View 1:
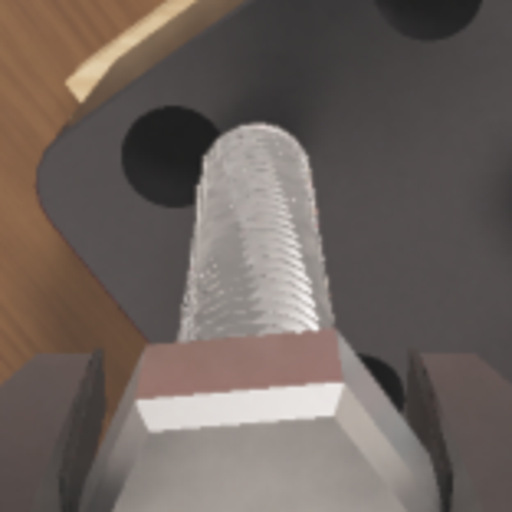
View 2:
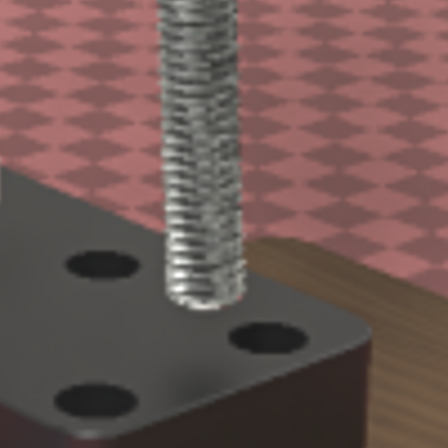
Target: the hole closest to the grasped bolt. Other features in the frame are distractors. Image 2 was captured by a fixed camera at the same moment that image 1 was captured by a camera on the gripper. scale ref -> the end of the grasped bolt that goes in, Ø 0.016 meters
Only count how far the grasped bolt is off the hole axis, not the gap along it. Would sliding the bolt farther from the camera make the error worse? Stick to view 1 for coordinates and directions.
No
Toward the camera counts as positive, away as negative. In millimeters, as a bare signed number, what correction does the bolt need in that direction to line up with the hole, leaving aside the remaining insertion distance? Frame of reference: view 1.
-4.3
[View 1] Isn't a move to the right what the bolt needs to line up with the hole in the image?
No
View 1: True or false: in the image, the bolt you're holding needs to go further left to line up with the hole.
True
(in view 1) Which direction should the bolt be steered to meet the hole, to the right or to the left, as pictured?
It should be steered to the left.
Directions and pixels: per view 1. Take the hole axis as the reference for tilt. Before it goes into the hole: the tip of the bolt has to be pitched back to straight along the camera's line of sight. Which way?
Toward the lens
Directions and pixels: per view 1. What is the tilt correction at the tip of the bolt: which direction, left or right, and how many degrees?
Right, 3°
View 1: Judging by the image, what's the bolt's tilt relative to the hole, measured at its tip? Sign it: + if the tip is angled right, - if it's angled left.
-3°
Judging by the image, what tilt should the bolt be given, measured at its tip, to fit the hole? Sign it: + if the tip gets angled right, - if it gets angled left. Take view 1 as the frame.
3°
